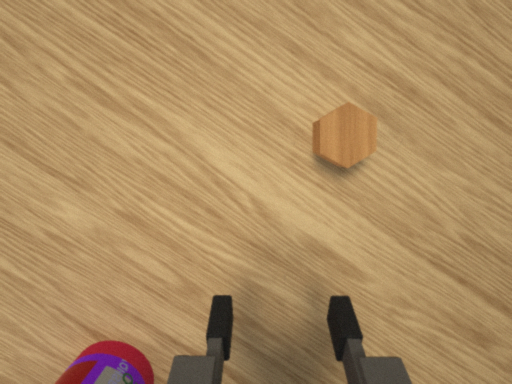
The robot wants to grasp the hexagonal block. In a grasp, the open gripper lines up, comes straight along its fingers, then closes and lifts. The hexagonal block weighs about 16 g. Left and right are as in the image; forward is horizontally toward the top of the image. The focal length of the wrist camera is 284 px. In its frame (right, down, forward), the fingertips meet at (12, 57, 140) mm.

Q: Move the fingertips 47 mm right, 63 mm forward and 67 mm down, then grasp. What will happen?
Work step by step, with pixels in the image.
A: Open fingertips: (308, 169) and (376, 169)
Their height above the table: 9 mm
Way in: clear.
The fingers overlap it by 15 mm from their tips.
They only catch its edge, so the first finger pushes it aside.
Answer: A finger catches its edge, and pushes it aside.

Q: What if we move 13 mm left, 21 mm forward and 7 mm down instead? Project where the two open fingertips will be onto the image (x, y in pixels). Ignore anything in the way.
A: (208, 262) and (301, 262)

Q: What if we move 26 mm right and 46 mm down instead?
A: (279, 268) and (351, 268)

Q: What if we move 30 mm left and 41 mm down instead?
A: (192, 271) and (265, 271)

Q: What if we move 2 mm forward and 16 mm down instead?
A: (234, 287) and (320, 288)
